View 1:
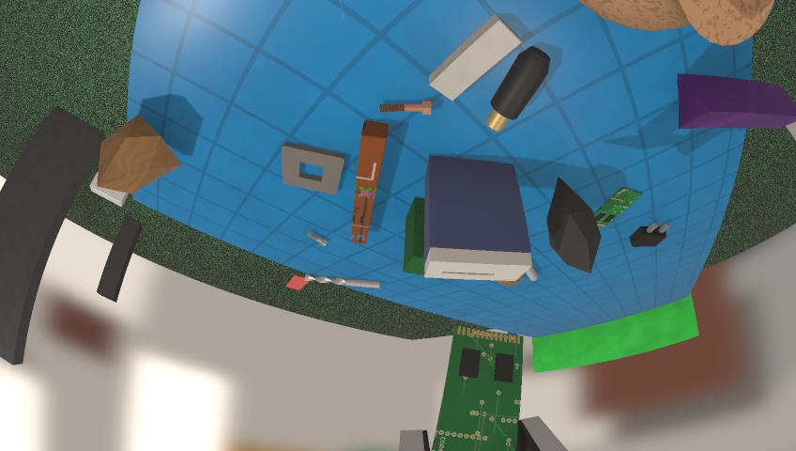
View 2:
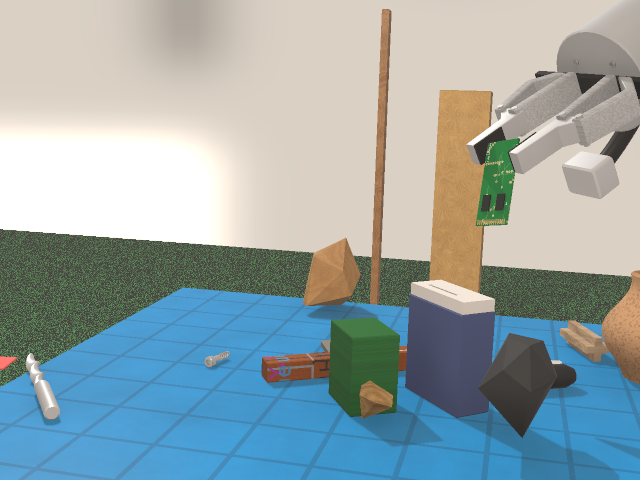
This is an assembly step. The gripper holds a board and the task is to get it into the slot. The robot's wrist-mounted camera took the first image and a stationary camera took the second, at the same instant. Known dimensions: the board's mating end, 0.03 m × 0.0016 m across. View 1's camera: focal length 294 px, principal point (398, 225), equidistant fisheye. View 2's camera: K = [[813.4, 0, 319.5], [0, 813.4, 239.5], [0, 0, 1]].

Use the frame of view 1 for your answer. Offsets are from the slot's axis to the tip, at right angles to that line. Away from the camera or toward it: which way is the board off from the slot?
toward
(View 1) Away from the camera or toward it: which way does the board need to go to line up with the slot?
away
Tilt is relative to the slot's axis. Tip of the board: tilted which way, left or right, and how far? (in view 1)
6° to the right
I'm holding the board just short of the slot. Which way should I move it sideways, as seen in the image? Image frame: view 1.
Left.
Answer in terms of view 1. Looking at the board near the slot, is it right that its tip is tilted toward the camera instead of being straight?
No
